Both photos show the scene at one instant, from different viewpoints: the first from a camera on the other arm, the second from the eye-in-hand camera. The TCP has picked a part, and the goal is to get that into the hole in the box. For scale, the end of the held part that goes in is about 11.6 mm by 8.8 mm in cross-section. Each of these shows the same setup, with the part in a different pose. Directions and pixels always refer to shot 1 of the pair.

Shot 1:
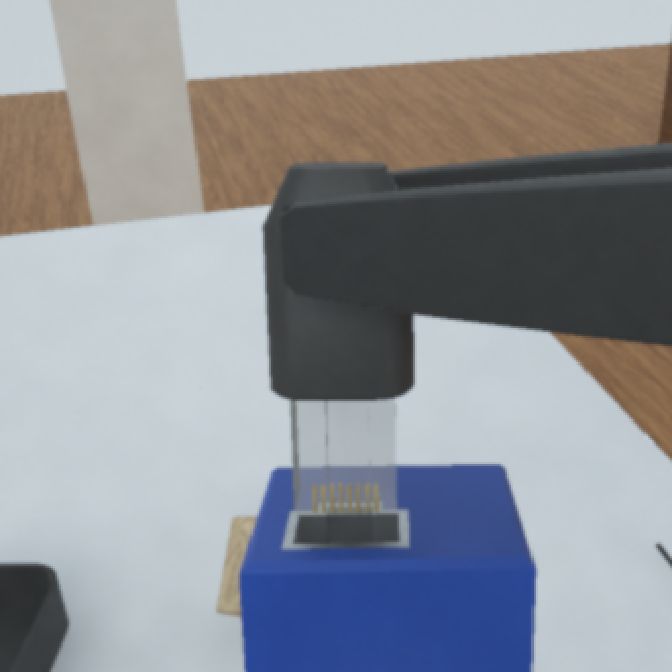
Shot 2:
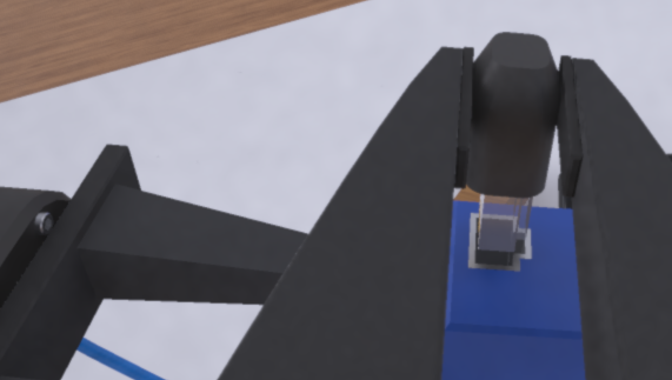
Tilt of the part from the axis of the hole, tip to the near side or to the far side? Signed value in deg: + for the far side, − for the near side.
0
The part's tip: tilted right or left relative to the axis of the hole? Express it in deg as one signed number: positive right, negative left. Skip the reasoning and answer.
0
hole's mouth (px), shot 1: (347, 528)

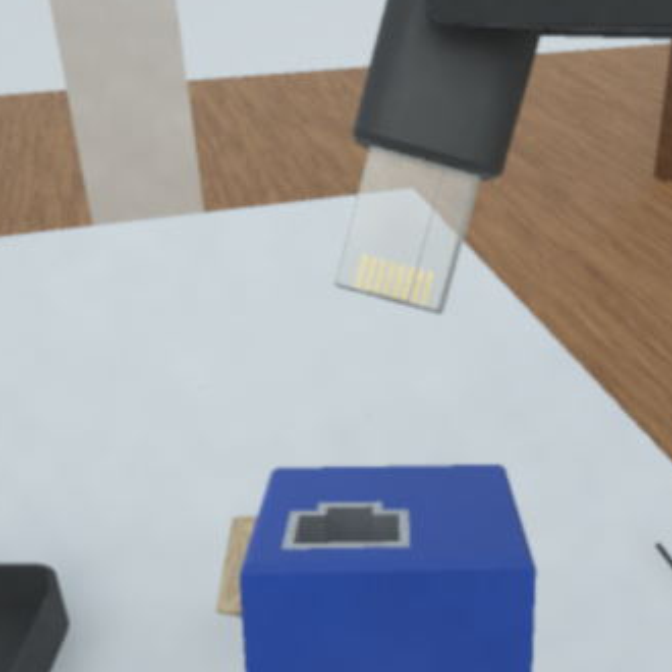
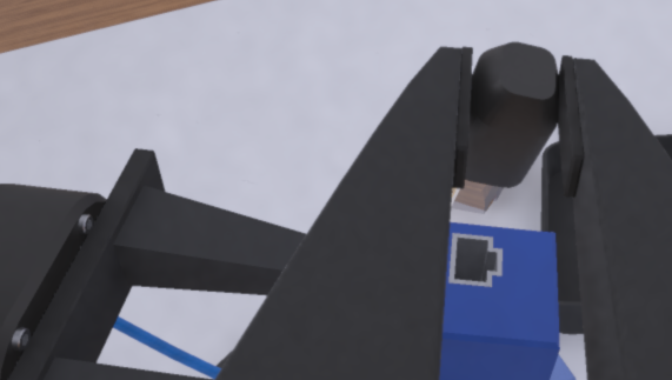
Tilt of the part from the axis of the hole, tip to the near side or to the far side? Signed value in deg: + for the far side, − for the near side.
-8
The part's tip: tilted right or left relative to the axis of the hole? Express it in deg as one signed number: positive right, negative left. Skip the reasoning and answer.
-16
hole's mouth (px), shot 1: (347, 528)
